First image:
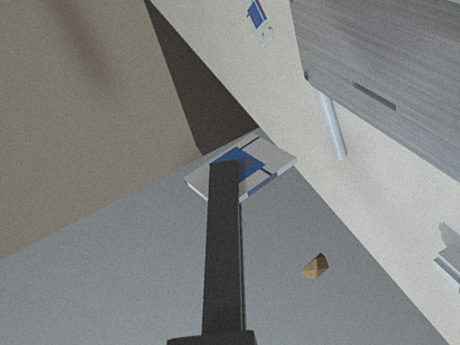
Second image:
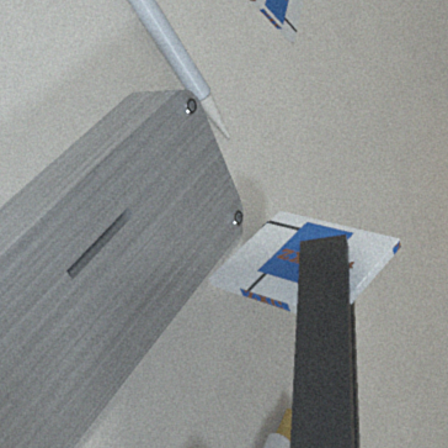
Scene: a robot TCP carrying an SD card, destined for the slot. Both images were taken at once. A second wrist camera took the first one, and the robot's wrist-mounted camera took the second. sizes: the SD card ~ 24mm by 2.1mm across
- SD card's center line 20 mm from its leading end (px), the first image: (230, 176)
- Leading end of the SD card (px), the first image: (274, 146)
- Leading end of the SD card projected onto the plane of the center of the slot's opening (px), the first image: (371, 95)
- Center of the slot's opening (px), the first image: (372, 95)
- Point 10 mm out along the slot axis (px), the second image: (133, 243)
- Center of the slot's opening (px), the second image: (101, 241)
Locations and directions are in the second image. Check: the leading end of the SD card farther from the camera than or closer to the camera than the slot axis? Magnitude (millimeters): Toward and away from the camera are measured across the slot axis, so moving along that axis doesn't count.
0.3 mm farther
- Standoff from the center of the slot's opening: 42.0 mm
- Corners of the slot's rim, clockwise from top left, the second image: (128, 206), (133, 215), (72, 280), (66, 270)
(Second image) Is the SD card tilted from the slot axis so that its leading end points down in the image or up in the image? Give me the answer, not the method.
Up
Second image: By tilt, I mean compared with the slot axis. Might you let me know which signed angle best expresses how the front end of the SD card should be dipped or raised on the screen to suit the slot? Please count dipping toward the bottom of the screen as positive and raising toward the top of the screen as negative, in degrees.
+9°
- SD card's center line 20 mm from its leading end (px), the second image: (319, 266)
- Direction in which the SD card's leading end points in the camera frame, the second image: [-0.78, -0.21, 0.59]
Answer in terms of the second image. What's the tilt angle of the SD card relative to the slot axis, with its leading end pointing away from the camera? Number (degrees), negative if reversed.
+8
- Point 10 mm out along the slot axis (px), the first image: (350, 107)
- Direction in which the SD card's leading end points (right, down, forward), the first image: [0.78, -0.52, 0.34]
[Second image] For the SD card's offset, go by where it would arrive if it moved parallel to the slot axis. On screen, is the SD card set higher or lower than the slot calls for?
higher
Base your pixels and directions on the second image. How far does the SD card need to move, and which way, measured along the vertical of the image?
0.9 mm toward the bottom
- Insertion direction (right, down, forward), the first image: [0.87, -0.46, 0.16]
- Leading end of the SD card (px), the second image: (246, 246)
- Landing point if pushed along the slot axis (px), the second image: (102, 238)
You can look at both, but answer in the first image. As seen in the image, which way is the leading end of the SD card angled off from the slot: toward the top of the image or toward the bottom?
top
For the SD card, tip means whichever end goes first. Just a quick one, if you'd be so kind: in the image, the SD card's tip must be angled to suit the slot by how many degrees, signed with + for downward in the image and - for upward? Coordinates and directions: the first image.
+6°
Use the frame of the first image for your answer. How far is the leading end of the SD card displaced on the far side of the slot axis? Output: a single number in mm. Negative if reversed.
+0.9
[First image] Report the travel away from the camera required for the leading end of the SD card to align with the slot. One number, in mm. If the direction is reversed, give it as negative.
-0.9
